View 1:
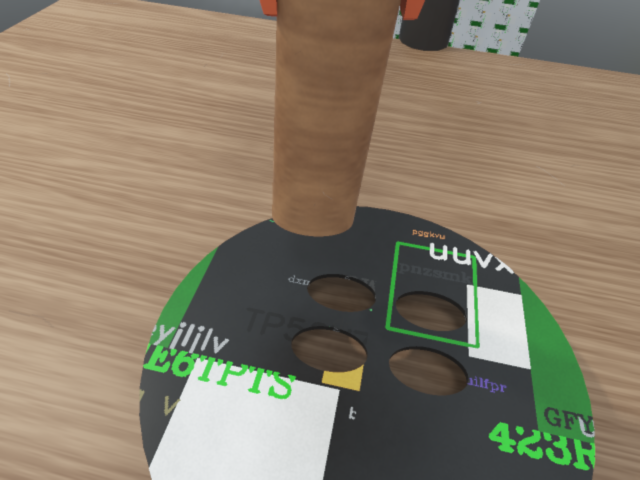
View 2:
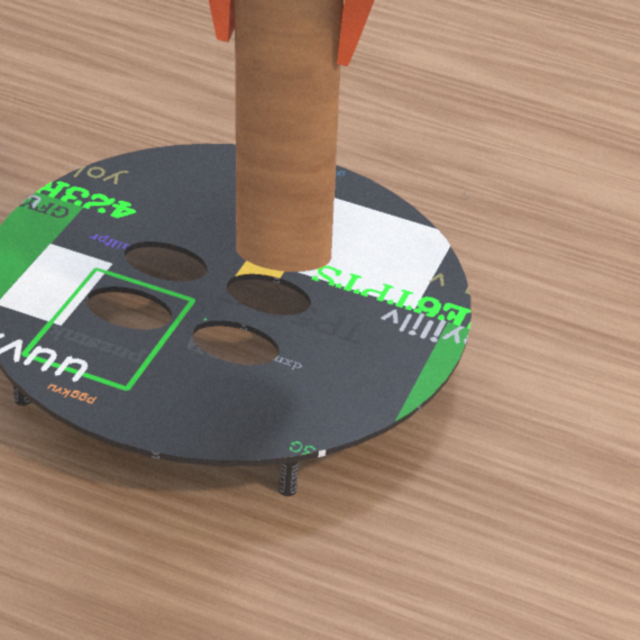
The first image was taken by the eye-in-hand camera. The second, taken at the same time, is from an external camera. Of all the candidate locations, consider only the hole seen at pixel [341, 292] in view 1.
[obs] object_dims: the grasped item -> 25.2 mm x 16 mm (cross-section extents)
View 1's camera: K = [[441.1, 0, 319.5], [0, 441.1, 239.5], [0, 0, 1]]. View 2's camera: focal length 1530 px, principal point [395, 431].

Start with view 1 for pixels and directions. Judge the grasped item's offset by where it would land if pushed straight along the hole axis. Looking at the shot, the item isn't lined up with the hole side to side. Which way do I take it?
Right
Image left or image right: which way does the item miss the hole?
Image left
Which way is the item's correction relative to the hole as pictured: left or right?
Right
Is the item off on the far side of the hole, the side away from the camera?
Yes
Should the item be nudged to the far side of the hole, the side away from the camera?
No
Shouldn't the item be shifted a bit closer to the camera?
Yes
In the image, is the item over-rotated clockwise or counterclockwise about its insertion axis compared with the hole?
counterclockwise
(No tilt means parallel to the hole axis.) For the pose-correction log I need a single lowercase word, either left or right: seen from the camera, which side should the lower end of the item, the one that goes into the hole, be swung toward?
right
